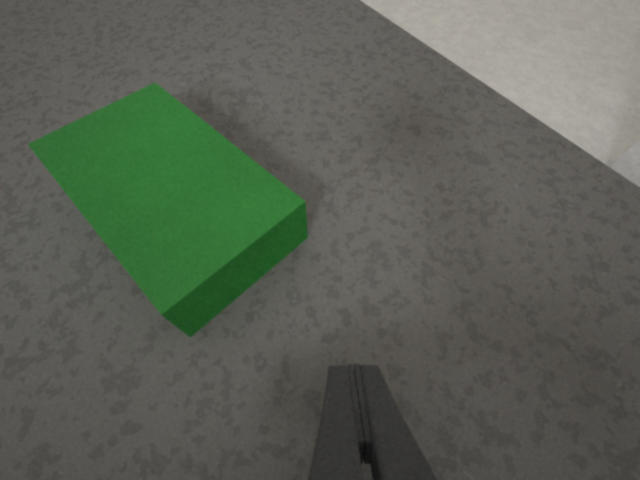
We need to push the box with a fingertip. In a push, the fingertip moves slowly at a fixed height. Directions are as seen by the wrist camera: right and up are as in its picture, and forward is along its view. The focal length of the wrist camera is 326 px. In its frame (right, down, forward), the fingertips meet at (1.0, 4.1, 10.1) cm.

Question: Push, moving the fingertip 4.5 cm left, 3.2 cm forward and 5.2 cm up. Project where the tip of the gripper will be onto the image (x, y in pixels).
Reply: (235, 214)

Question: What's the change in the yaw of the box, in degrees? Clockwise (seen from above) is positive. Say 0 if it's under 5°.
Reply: -7

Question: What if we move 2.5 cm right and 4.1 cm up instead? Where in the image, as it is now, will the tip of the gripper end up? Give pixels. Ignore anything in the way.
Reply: (434, 239)

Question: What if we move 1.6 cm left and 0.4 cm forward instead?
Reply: (301, 368)
